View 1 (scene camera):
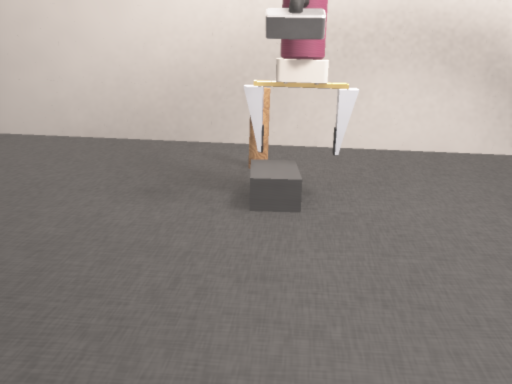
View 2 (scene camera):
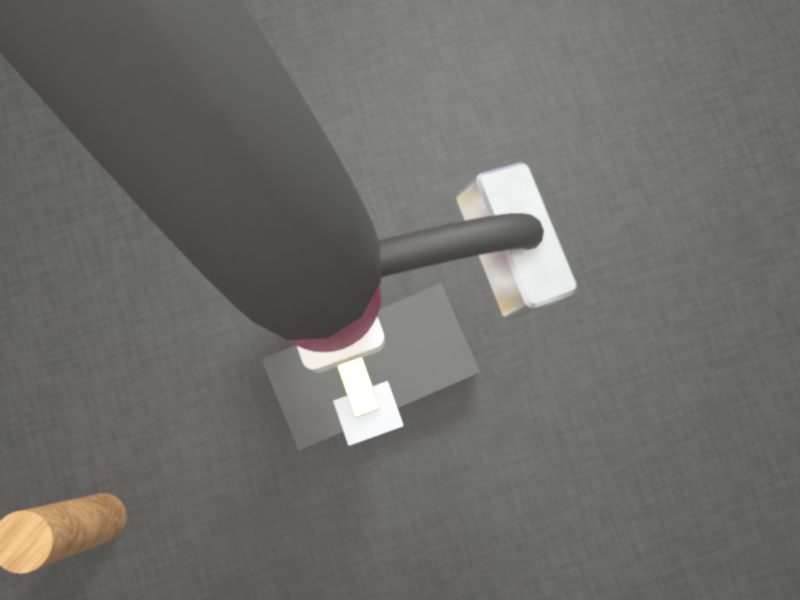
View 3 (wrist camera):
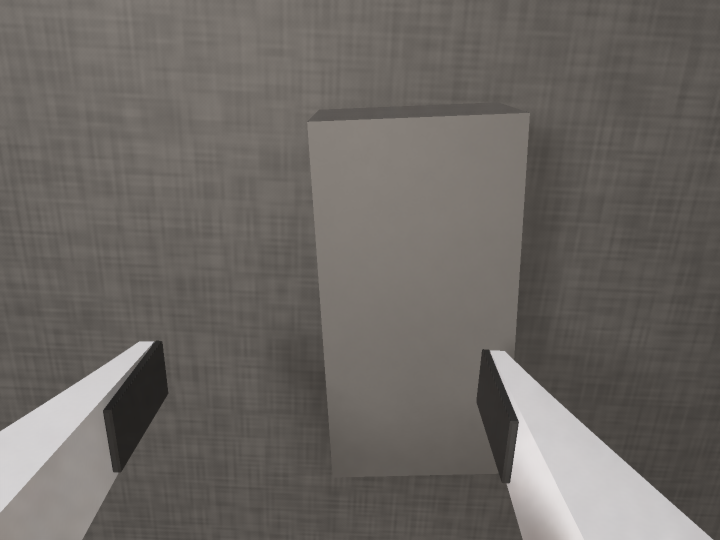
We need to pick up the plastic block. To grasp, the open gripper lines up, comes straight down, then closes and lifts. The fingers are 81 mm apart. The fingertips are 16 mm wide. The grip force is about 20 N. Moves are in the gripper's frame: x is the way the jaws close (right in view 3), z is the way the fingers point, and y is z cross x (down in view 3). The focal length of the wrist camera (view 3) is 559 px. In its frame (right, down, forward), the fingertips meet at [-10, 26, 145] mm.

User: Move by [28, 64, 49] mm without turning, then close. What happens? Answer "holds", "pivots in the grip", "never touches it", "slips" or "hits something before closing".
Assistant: never touches it
